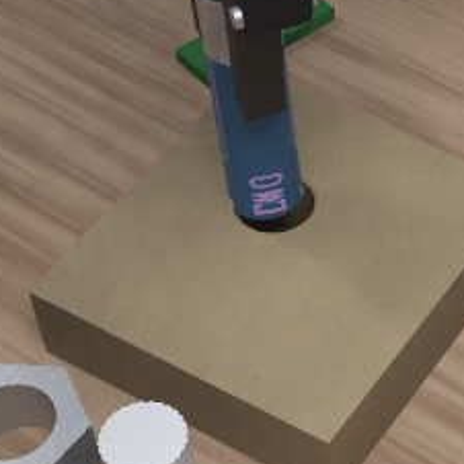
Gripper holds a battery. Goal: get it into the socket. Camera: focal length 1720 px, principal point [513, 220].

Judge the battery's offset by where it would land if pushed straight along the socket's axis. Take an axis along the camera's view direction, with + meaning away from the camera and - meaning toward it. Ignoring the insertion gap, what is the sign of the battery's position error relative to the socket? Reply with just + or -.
+
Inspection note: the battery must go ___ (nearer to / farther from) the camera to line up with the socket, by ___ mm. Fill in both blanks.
Nearer to, 1.6 mm
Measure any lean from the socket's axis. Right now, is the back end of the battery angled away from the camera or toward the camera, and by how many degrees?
Away from the camera, 5.3 degrees
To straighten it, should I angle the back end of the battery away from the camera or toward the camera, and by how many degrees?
Toward the camera, 5.3 degrees
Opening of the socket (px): [274, 201]
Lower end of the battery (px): [265, 195]
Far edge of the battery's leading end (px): [262, 171]
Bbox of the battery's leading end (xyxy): [228, 170, 302, 220]
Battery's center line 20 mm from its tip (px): [256, 133]
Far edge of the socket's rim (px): [271, 173]
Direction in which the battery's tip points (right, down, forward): [0.01, 0.73, 0.69]
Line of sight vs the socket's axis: 42.5 degrees
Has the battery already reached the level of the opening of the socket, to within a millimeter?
Yes
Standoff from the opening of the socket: 0.9 mm
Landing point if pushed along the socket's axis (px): [266, 197]
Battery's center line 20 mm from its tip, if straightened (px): [258, 138]
